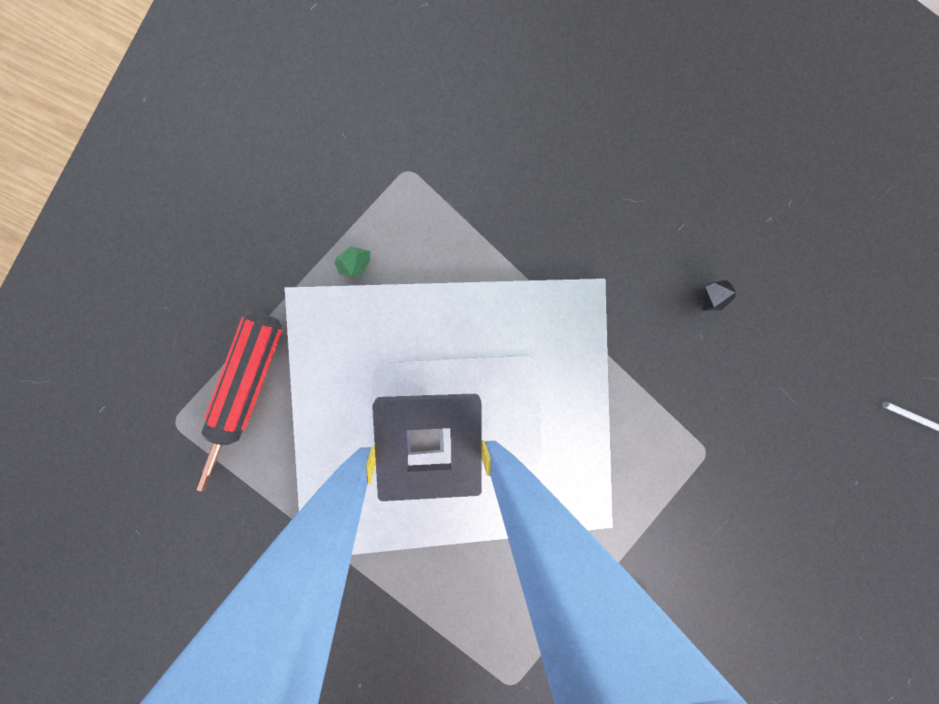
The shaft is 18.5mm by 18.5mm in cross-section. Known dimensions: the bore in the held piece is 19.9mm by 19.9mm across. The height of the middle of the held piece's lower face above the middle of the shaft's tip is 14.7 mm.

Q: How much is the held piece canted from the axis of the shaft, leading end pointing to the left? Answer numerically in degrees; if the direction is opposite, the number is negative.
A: -2
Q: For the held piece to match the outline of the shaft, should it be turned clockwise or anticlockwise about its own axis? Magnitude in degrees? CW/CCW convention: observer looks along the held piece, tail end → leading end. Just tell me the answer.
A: 1° anticlockwise
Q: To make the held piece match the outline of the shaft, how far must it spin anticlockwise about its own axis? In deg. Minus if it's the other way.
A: +1
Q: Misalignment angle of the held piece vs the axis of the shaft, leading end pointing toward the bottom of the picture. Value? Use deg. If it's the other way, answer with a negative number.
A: -9
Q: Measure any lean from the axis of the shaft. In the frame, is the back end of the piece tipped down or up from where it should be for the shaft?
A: down
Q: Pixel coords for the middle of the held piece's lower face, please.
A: (429, 444)
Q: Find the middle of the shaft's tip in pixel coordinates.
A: (424, 436)
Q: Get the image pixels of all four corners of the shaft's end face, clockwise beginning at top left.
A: (409, 422), (439, 420), (440, 449), (410, 452)
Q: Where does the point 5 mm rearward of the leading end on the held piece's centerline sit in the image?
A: (429, 448)
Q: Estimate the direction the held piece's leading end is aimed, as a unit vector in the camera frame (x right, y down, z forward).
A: [-0.09, -0.19, 0.98]
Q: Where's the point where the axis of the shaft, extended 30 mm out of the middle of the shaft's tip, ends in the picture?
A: (425, 454)
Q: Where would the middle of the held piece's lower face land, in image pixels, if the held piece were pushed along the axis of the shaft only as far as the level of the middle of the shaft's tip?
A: (428, 436)
